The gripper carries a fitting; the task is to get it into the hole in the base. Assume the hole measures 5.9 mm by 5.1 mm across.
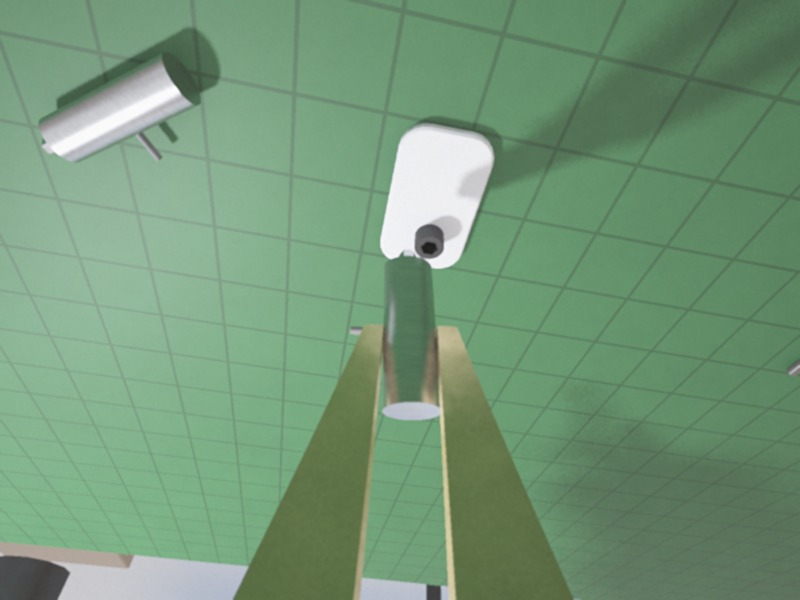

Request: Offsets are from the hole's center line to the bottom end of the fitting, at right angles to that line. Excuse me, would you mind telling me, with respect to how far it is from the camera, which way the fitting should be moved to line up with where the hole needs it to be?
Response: Farther from the camera
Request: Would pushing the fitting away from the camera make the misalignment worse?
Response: No
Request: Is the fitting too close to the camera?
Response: Yes.
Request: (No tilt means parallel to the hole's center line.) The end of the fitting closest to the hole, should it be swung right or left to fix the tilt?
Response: It should be swung right.
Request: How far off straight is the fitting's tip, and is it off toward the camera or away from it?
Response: 9°, toward the camera
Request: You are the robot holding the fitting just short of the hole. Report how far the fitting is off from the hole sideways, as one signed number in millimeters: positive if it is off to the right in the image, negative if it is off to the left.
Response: -6.8 mm
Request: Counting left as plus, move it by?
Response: -6.8 mm
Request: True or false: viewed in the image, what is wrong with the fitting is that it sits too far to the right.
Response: False
